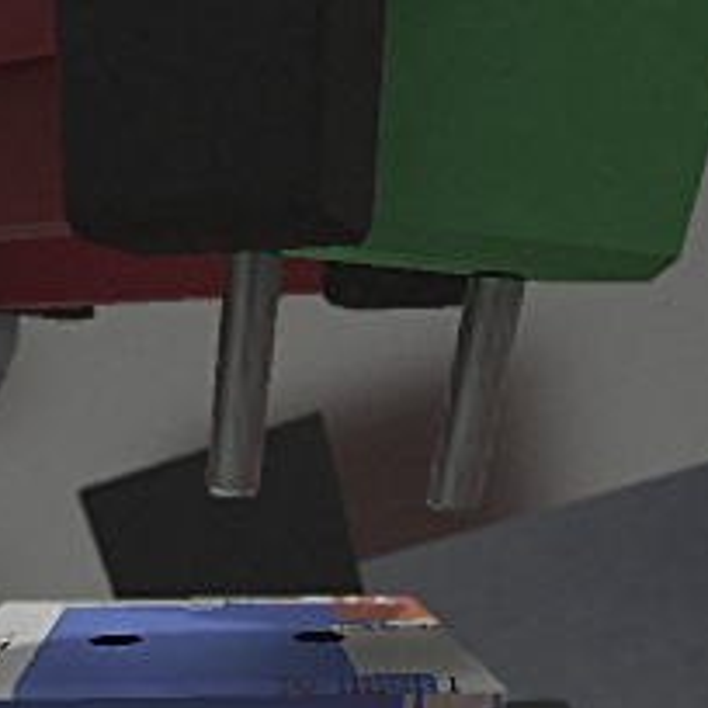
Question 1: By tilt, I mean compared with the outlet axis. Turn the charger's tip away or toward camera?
toward
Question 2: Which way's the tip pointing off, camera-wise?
Away from the camera.
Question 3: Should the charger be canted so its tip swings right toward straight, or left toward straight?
Right
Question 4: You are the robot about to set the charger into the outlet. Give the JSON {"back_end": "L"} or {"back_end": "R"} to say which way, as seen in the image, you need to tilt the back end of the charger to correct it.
{"back_end": "L"}
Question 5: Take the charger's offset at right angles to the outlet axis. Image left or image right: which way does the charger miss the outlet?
Image right
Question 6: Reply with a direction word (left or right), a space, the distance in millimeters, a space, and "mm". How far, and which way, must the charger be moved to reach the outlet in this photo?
left 11 mm
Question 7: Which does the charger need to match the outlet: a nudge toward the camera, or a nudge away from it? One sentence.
It needs a nudge away from the camera.
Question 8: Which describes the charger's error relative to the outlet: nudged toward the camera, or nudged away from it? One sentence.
It's nudged toward the camera.
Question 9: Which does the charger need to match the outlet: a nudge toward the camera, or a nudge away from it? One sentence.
It needs a nudge away from the camera.
